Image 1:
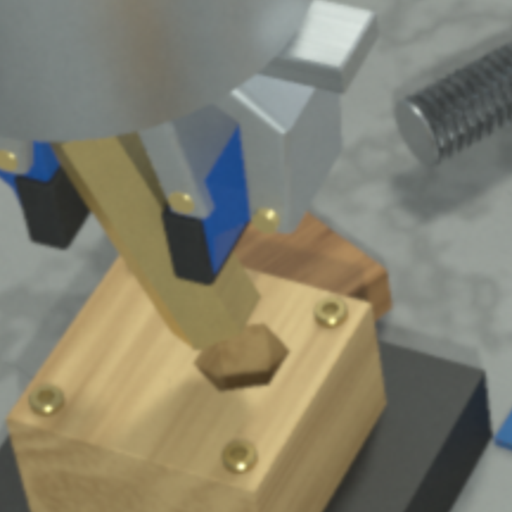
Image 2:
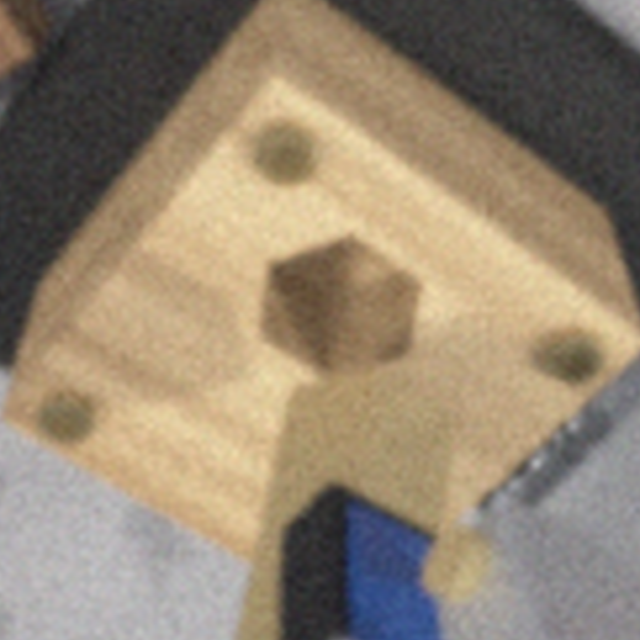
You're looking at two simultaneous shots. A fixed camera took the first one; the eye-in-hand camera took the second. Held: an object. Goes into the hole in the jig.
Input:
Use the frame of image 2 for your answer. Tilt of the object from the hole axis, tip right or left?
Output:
right

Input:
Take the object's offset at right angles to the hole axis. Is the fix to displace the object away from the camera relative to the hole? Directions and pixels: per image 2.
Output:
No

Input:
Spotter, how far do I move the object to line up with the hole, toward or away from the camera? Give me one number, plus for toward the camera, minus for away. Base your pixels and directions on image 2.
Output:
+3.1 mm

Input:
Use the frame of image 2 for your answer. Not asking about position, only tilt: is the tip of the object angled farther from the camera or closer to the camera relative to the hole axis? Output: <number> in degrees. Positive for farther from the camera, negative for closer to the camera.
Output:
-17

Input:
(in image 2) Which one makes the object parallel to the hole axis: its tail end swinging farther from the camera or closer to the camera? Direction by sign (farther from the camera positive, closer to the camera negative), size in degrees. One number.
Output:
-17

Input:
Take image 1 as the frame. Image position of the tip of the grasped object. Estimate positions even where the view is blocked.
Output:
[216, 314]

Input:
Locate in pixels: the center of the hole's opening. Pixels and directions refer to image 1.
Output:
[241, 357]

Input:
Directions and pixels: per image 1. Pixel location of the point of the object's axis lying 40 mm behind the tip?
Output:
[113, 154]

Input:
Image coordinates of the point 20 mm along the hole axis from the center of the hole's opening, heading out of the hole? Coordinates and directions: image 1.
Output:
[227, 282]

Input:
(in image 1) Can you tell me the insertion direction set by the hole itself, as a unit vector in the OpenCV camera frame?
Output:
[0.00, 0.68, 0.73]

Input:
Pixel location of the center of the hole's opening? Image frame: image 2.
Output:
[339, 310]

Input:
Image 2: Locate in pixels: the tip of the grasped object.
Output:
[369, 428]

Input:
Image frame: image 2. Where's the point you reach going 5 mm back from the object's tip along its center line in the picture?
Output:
[361, 472]

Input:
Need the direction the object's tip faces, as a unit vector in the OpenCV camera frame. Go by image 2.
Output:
[0.16, -0.79, 0.60]

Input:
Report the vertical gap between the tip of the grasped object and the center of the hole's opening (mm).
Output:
15.2 mm

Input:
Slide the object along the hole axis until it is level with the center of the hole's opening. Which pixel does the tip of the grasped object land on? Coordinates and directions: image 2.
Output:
[366, 336]

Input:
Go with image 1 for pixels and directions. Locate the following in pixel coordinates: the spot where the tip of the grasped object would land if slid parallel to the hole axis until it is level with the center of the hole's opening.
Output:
[227, 371]
